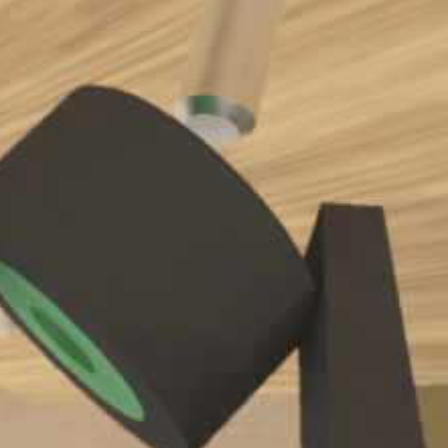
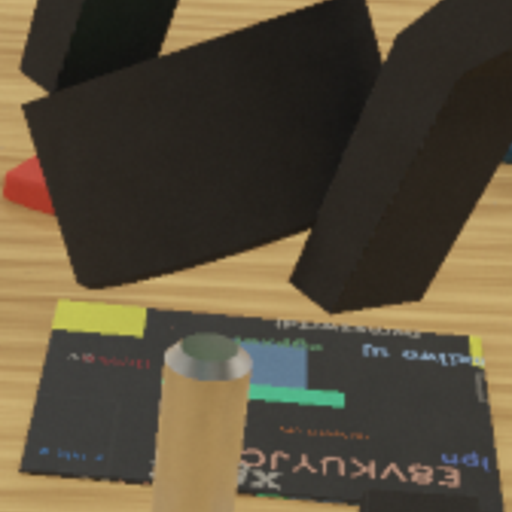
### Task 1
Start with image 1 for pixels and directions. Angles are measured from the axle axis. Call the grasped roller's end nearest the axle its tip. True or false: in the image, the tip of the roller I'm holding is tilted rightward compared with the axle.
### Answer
True
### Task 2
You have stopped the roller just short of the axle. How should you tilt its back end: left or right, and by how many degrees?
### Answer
Right, 29°
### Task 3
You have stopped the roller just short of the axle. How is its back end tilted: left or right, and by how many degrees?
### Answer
Left, 29°
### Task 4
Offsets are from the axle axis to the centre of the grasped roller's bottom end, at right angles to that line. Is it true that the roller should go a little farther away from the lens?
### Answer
Yes
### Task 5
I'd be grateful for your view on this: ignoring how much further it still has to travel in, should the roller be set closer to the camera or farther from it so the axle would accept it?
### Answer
farther
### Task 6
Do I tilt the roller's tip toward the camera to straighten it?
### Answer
No.
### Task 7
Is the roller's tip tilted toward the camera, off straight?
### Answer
Yes.
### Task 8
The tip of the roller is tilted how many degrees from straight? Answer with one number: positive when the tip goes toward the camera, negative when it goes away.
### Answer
+4°
